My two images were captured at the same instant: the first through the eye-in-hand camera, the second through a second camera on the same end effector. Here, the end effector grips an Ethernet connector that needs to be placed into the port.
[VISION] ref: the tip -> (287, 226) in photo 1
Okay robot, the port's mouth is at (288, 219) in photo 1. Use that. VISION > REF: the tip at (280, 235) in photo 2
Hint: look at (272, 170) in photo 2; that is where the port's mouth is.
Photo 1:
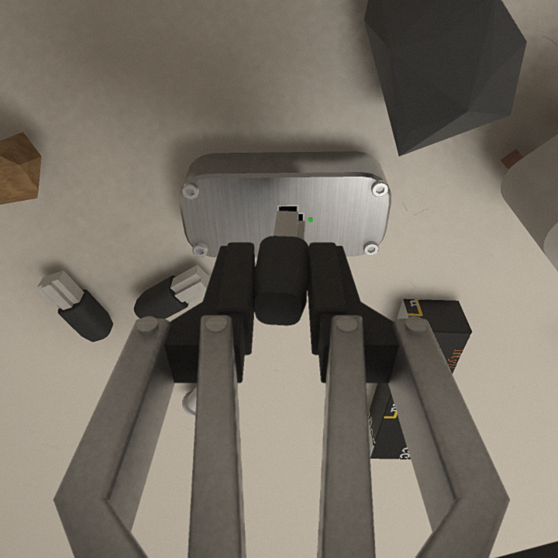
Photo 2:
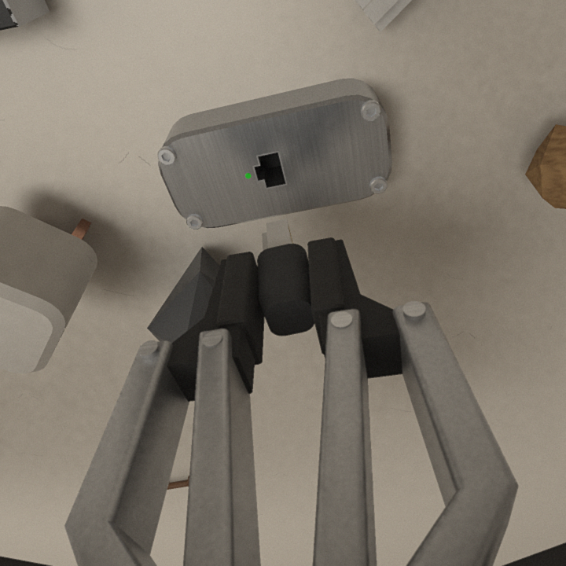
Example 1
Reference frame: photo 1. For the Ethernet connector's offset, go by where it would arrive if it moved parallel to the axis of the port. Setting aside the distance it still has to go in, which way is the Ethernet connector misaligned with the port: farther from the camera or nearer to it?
Nearer
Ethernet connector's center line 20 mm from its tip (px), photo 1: (283, 265)
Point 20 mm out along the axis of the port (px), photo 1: (288, 252)
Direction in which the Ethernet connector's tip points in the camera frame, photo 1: [0.08, -0.65, 0.76]
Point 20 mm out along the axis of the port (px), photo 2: (270, 200)
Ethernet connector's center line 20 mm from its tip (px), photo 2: (285, 274)
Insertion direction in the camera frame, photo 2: [0.00, -0.65, 0.76]
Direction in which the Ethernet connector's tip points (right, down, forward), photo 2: [-0.07, -0.64, 0.77]
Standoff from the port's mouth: 22.1 mm
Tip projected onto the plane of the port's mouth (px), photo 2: (280, 200)
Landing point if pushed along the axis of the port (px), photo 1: (287, 191)
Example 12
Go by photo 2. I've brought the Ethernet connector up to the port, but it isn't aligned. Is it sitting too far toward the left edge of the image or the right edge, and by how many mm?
The right edge, 3.4 mm
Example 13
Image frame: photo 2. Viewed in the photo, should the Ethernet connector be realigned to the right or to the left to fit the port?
Left
